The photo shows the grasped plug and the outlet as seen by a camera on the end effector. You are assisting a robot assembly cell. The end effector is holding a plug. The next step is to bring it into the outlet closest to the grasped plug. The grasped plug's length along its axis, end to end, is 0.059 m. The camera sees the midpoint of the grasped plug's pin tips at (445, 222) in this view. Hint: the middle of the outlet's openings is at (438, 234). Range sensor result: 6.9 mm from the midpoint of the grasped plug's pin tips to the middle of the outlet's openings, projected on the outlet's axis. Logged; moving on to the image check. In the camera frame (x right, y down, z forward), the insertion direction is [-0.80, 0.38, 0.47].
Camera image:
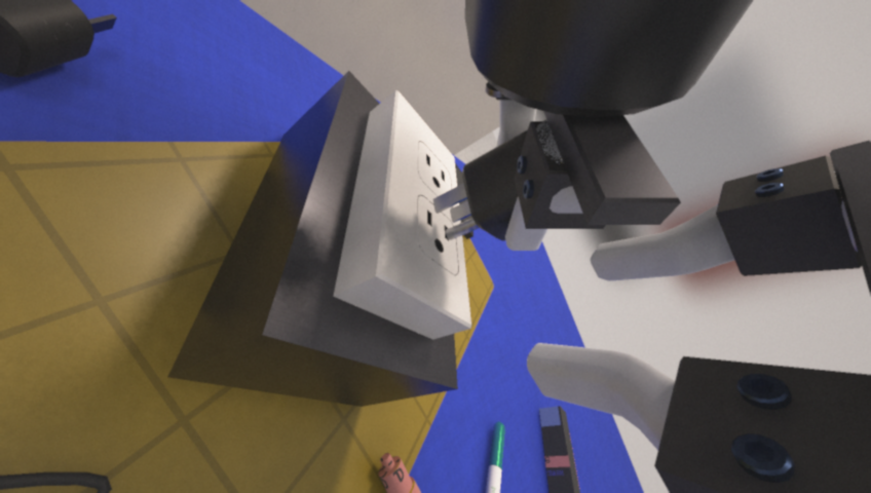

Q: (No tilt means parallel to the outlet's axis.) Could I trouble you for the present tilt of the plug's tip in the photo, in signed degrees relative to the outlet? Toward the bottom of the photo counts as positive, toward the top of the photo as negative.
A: -1.6°

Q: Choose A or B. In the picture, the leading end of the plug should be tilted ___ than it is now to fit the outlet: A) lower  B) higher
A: A

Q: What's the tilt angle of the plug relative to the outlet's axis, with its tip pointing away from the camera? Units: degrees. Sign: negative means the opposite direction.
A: 1.1

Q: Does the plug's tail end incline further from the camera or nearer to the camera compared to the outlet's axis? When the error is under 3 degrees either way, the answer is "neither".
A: neither

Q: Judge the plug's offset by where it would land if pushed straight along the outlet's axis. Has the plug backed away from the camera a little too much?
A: No

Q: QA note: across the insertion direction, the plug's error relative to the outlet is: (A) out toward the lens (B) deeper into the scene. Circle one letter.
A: A

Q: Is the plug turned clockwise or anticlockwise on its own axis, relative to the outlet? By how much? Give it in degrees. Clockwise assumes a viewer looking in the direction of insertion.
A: Anticlockwise, 15.5 degrees

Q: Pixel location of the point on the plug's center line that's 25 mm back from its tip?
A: (500, 196)

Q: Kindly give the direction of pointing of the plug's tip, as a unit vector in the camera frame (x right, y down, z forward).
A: [-0.80, 0.35, 0.48]

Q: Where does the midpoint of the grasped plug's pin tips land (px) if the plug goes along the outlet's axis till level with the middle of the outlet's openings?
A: (432, 229)
